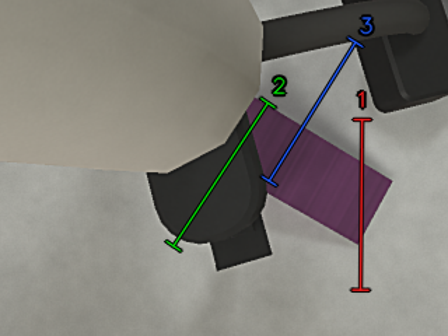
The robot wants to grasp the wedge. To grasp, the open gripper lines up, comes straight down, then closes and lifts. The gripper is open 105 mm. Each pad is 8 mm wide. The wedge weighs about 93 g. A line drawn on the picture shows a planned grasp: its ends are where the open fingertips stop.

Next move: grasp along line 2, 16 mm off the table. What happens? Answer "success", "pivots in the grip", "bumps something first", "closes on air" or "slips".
success
